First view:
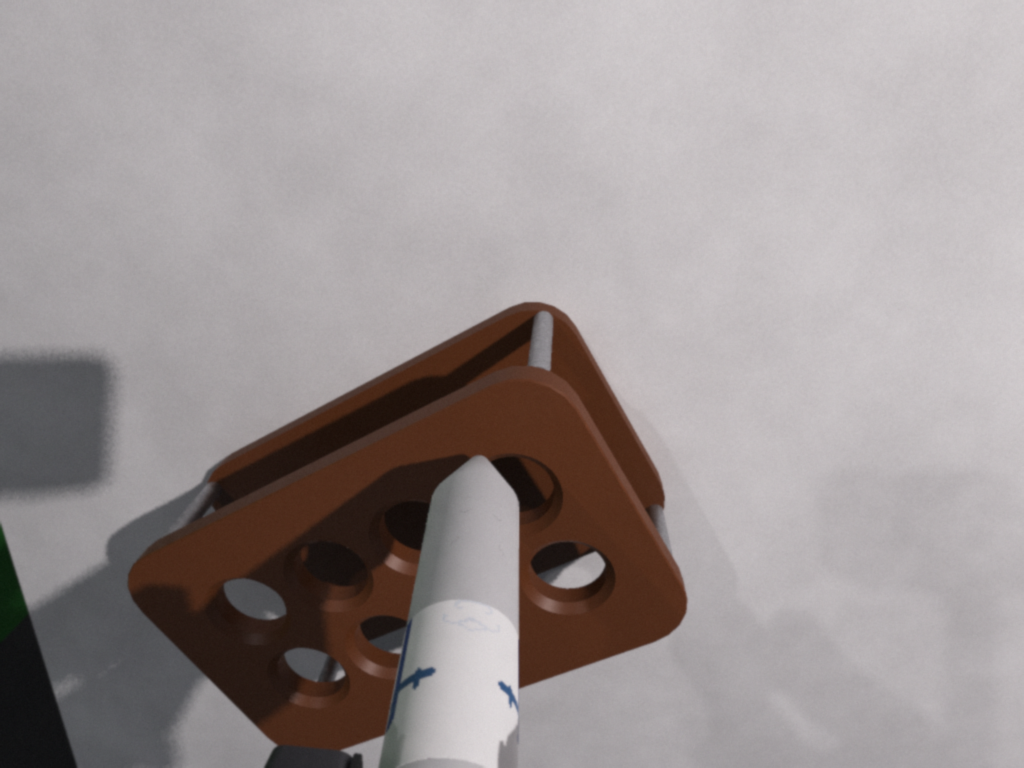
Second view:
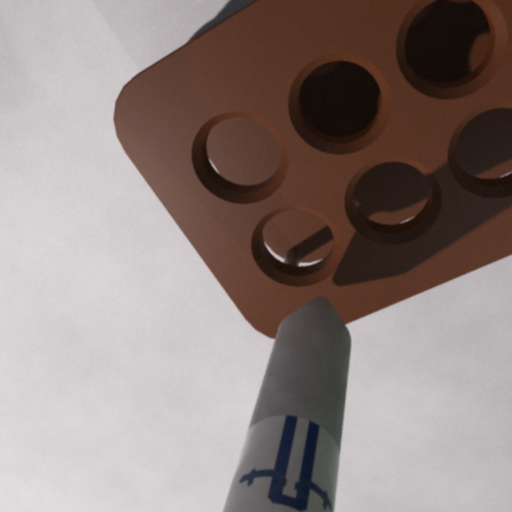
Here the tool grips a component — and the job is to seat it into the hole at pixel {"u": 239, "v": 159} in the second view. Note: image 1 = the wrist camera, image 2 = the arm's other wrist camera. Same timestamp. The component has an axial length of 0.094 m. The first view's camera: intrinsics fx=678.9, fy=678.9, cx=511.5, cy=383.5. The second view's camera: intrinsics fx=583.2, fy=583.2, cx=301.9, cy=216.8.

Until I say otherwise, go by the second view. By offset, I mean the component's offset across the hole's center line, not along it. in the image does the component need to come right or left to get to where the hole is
left

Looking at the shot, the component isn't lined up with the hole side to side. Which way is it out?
Right

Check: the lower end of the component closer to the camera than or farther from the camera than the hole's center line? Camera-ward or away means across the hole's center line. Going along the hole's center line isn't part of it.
Farther

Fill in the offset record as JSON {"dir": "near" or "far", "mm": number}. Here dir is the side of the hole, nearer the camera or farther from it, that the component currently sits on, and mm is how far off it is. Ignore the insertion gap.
{"dir": "far", "mm": 29}
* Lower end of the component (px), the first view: (479, 463)
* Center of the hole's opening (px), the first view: (567, 578)
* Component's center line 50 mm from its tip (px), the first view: (459, 662)
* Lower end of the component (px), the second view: (321, 303)
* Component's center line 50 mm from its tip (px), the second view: (287, 469)
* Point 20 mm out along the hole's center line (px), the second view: (222, 194)
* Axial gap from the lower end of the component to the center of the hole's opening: 6 mm
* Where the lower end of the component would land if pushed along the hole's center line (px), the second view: (322, 290)
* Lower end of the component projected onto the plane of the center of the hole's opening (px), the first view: (482, 449)

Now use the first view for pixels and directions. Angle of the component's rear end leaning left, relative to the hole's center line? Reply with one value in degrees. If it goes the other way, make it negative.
-3.7

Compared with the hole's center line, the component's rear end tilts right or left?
Right

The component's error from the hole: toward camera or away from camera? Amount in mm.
Toward camera, 33 mm.

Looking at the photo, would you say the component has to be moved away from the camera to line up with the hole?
Yes
